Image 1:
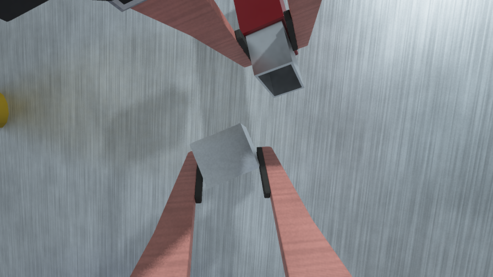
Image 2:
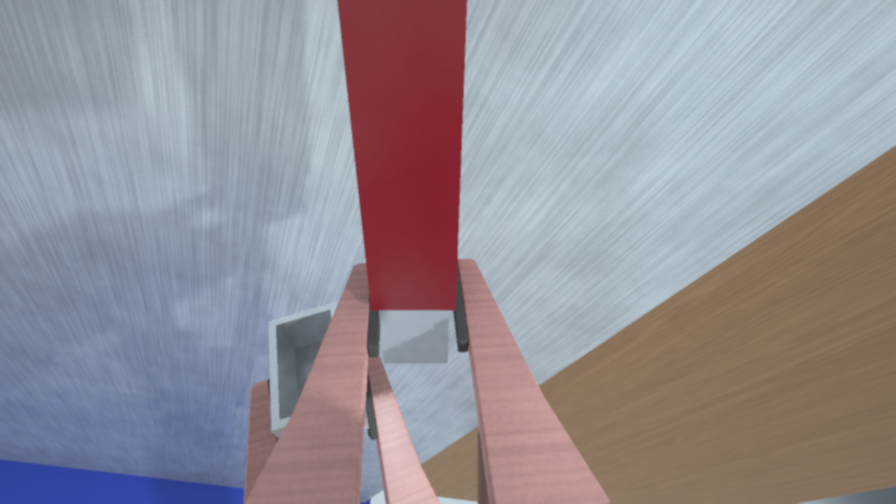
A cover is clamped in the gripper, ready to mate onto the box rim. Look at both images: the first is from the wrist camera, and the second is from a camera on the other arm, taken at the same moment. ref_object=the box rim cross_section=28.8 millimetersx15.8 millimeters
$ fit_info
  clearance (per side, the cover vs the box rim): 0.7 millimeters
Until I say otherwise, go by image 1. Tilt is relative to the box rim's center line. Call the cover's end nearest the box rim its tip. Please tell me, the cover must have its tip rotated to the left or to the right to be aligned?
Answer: To the right.
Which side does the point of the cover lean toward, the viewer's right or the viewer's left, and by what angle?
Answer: The viewer's left, 11°
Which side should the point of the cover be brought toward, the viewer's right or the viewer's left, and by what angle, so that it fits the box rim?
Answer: The viewer's right, 11°
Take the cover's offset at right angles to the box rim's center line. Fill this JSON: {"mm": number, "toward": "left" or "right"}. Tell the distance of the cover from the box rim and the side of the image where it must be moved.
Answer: {"mm": 31, "toward": "right"}
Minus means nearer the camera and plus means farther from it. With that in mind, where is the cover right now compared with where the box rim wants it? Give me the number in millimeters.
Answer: +9 mm
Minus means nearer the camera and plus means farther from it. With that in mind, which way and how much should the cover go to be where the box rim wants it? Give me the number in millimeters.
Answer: -9 mm
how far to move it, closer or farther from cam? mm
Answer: closer, 9 mm
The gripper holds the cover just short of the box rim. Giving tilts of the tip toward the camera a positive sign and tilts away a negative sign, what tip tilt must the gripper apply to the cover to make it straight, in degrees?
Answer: -13°
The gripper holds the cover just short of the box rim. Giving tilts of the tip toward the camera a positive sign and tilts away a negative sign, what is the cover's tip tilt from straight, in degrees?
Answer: +13°
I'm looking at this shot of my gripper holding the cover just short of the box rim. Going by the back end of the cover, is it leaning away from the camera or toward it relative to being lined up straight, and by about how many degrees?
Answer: Away from the camera, 13°
